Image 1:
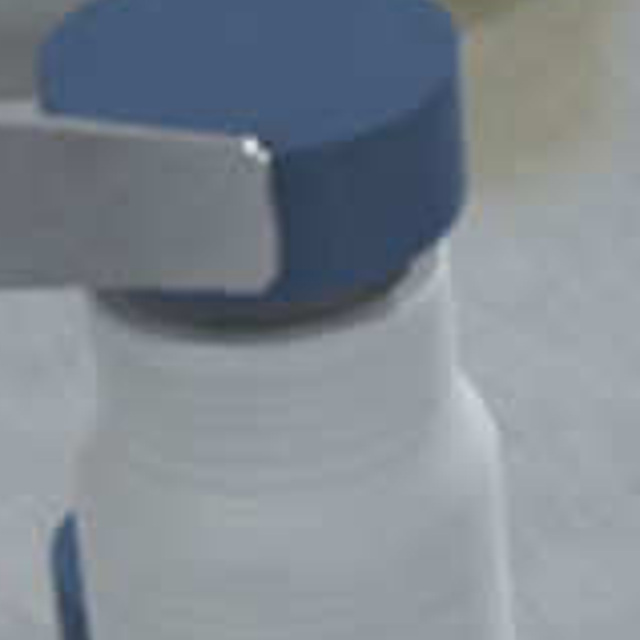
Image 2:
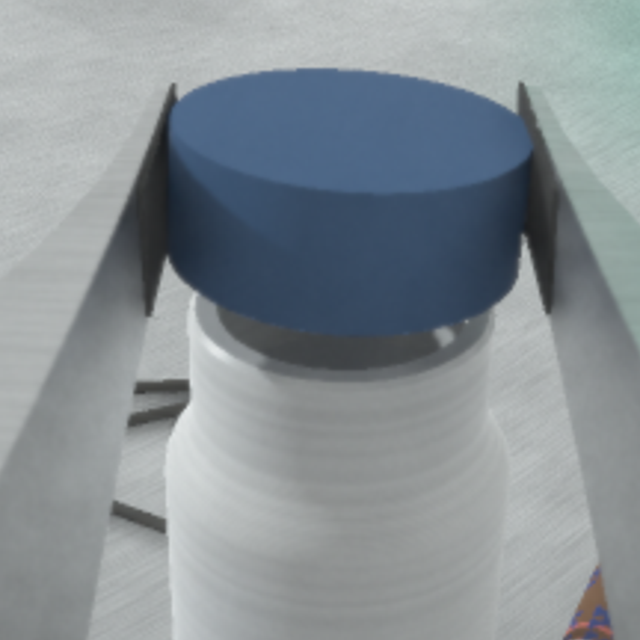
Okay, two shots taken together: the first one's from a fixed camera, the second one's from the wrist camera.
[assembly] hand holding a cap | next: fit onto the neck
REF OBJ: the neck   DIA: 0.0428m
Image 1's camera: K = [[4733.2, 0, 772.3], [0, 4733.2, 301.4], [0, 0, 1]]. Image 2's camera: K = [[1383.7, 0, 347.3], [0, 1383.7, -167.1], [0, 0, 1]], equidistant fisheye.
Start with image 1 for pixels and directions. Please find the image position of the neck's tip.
[265, 261]
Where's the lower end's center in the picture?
[259, 199]
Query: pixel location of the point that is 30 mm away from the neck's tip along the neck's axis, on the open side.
[242, 28]
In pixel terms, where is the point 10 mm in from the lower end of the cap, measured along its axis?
[253, 124]
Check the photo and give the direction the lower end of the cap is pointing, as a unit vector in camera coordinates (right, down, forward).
[0.01, 0.86, 0.52]
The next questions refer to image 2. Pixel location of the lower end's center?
[342, 254]
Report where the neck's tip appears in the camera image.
[342, 304]
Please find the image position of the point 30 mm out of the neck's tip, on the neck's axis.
[347, 106]
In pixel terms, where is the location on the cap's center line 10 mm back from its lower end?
[347, 187]
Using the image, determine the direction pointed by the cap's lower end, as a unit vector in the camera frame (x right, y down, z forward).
[-0.07, 0.99, 0.13]
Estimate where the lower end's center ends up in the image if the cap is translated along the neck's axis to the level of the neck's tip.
[341, 304]
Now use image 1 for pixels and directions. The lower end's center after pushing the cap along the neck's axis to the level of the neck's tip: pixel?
[265, 261]
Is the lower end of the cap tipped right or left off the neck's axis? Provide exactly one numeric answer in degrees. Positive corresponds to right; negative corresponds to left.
-1
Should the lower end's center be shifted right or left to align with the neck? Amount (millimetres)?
0.0 mm
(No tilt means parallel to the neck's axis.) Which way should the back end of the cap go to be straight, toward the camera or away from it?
Away from the camera, by 3°.
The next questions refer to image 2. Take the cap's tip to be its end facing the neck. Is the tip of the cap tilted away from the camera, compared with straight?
No
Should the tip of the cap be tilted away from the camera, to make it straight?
Yes
